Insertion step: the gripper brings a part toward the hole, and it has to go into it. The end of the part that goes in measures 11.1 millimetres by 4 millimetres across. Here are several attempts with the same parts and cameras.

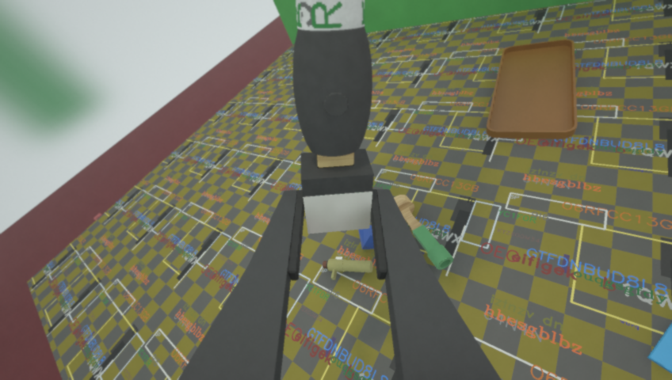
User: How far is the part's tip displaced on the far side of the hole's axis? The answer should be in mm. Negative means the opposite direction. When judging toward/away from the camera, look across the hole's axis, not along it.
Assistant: 0
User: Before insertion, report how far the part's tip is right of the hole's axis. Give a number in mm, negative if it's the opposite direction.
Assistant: 0
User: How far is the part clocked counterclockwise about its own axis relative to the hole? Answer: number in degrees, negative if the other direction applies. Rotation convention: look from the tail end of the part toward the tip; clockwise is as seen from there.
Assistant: 0
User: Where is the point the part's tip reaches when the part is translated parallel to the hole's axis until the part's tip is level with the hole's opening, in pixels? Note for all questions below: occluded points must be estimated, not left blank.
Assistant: (335, 163)
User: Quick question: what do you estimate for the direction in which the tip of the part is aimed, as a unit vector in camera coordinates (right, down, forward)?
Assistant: [0.02, 0.76, 0.65]

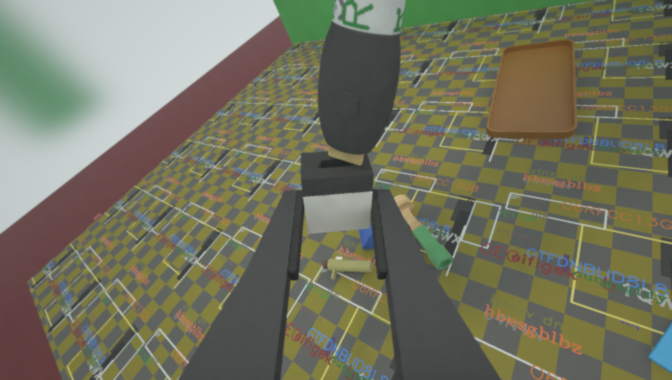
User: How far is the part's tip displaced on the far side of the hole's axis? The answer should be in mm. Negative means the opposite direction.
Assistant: 2
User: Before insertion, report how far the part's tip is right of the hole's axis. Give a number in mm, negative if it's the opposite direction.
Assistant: 3
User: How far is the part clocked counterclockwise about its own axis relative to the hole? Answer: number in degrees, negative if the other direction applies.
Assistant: -26
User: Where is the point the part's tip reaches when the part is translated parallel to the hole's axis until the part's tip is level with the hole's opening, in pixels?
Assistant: (346, 159)
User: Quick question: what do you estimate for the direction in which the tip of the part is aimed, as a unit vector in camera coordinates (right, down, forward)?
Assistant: [-0.09, 0.68, 0.73]

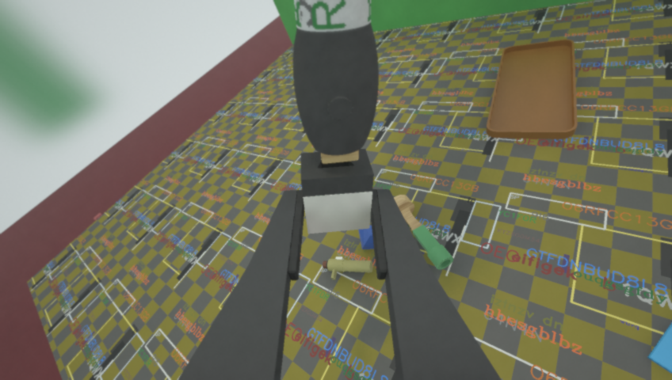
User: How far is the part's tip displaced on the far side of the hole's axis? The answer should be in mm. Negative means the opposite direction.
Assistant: 0
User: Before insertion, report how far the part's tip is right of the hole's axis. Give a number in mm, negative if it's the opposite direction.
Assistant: 1
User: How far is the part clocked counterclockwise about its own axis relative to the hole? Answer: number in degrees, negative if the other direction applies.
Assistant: 0
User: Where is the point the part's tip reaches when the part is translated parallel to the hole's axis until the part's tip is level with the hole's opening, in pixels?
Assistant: (339, 163)
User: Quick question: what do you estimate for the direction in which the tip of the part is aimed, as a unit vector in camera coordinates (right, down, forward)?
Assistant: [0.04, 0.65, 0.76]

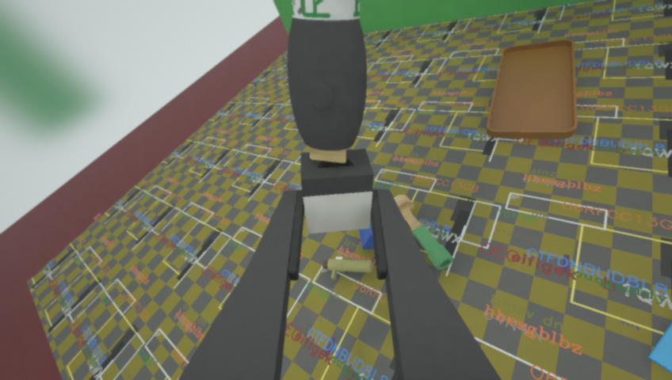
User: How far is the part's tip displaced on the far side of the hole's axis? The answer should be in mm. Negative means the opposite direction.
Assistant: 0
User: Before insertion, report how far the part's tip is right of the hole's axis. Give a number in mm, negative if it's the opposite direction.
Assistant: -2
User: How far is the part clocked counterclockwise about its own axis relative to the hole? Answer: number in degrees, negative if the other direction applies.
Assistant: -16
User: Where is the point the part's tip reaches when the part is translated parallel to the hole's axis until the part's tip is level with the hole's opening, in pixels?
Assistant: (329, 162)
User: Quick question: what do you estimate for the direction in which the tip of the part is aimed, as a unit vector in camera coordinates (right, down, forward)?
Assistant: [0.00, 0.77, 0.64]

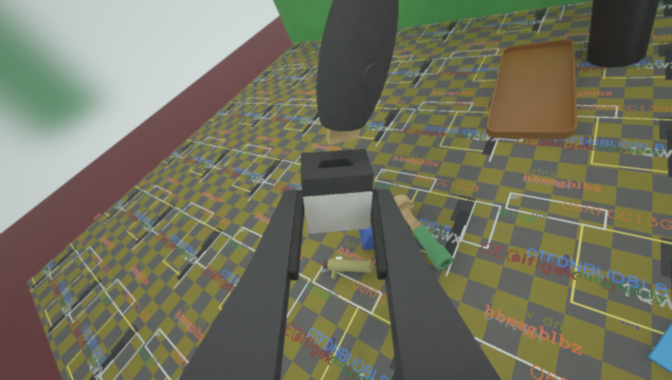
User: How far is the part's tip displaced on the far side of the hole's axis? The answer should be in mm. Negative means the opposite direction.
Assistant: 4
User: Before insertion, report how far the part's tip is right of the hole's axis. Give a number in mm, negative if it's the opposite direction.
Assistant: 2
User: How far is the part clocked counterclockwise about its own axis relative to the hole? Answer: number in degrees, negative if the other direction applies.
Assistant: 28
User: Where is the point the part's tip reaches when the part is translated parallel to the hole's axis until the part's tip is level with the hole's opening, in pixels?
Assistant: (340, 156)
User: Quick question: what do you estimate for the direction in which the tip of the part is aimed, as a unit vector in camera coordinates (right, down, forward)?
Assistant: [-0.16, 0.73, 0.66]

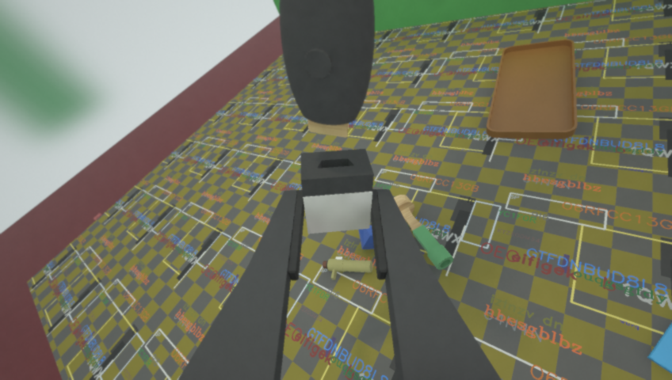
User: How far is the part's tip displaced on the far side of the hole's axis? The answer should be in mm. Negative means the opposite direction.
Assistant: -1
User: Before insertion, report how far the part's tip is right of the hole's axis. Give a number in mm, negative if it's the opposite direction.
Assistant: -1
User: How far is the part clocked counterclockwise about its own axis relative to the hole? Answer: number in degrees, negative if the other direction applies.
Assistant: -20
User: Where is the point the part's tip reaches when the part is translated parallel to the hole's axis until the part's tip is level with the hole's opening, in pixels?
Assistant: (331, 165)
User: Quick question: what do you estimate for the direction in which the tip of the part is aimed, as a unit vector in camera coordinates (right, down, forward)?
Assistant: [0.00, 0.65, 0.76]

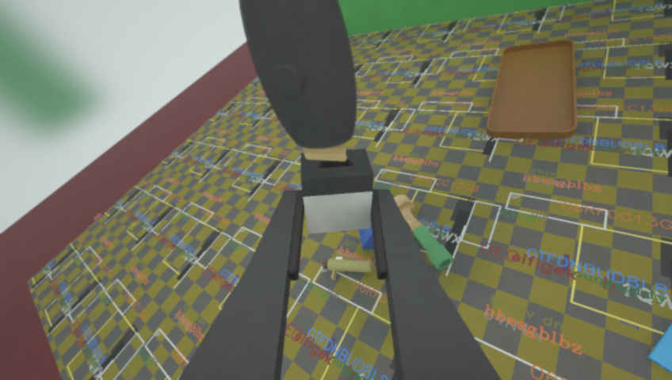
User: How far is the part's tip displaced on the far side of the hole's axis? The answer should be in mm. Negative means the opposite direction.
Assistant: -12
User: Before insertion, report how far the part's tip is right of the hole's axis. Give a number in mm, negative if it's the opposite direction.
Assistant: -2
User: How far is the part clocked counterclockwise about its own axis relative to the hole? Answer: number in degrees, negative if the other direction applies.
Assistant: -25
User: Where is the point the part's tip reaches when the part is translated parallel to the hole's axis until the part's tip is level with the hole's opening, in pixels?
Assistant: (329, 189)
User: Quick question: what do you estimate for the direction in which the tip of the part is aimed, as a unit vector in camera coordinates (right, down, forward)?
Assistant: [0.20, 0.73, 0.66]

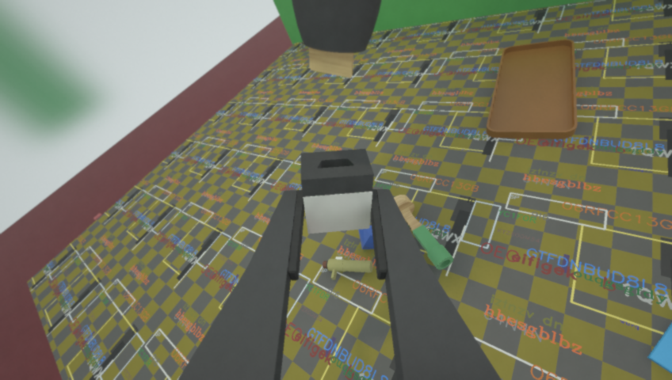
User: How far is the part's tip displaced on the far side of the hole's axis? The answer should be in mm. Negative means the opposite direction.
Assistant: -2
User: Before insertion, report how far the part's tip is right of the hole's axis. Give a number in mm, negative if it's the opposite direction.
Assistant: 0
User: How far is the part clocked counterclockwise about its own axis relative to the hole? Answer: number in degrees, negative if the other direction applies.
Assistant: -32
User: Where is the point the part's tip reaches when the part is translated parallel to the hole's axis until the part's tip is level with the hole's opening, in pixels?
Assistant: (336, 167)
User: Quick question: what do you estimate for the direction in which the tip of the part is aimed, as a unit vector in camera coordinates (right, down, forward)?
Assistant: [-0.03, 0.75, 0.66]
